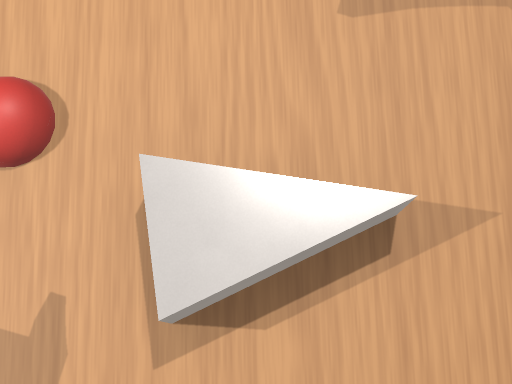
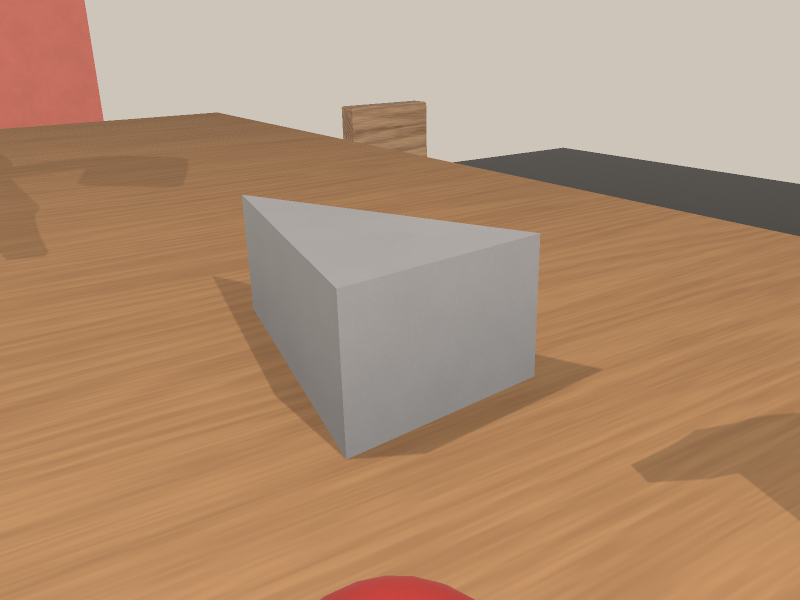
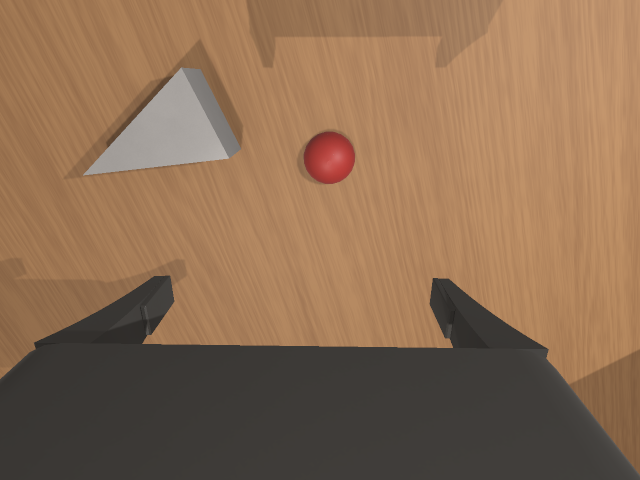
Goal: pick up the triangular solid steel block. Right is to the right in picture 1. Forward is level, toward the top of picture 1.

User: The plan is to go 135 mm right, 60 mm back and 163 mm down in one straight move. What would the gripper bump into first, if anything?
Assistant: The triangular solid steel block
